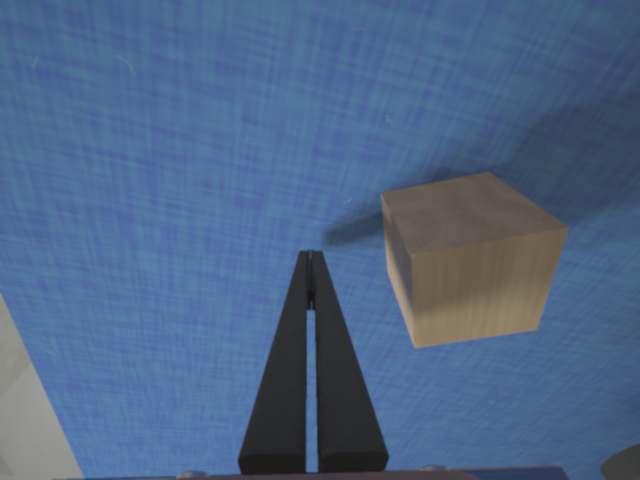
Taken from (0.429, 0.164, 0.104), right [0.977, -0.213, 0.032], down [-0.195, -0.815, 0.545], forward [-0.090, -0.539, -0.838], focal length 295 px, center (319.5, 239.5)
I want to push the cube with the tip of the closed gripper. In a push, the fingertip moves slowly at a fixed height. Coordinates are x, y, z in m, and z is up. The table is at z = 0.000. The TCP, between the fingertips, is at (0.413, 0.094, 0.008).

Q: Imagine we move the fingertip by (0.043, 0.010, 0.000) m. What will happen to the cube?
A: It slides, and turns clockwise by about 25° (seen from above).

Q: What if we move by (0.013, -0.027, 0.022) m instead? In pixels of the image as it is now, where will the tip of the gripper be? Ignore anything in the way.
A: (359, 341)

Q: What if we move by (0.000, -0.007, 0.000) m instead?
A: (314, 271)
